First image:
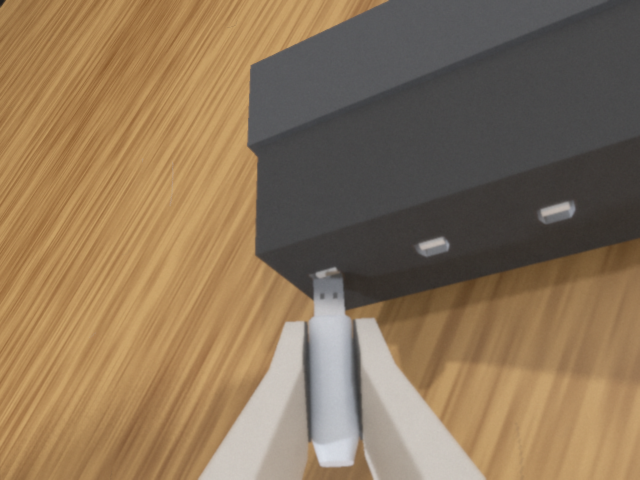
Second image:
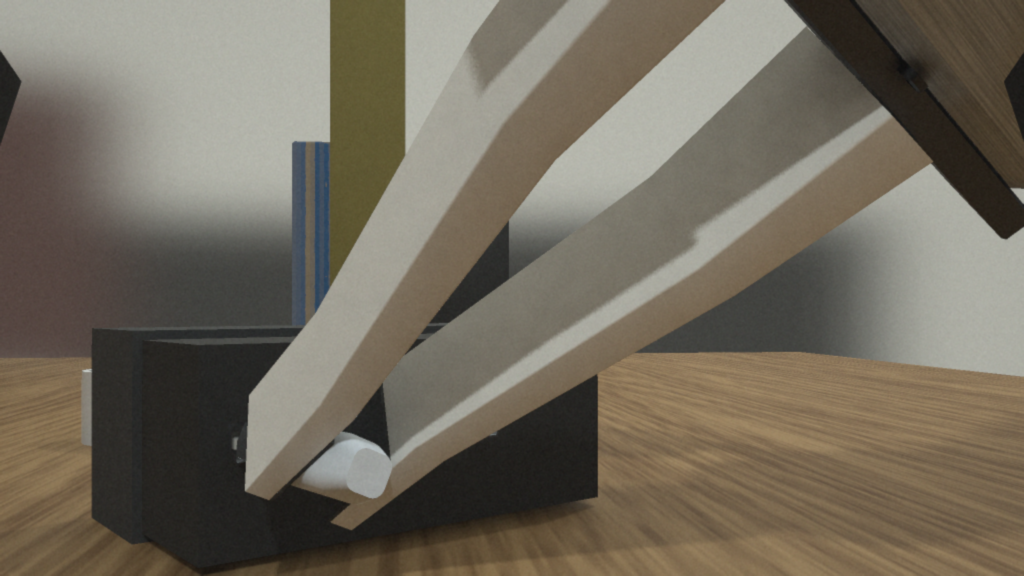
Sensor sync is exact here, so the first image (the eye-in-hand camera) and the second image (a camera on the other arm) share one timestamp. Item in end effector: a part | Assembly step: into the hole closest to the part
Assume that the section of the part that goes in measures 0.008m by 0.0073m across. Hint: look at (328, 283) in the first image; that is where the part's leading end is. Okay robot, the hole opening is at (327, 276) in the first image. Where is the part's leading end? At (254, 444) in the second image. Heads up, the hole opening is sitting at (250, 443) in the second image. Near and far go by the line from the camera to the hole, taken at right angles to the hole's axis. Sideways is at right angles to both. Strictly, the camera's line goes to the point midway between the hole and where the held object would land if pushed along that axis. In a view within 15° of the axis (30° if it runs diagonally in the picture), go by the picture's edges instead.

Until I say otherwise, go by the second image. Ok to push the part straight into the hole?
Not yet. Twist the part 25 degrees anticlockwise, as seen from its tail end. Then guide it straight in.
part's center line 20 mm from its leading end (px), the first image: (331, 351)
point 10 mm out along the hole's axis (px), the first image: (329, 308)
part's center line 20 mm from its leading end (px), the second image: (297, 455)
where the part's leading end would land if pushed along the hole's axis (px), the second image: (250, 443)
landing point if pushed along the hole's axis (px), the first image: (327, 276)
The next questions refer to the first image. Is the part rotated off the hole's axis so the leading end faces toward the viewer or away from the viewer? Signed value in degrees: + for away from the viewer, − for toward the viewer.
1
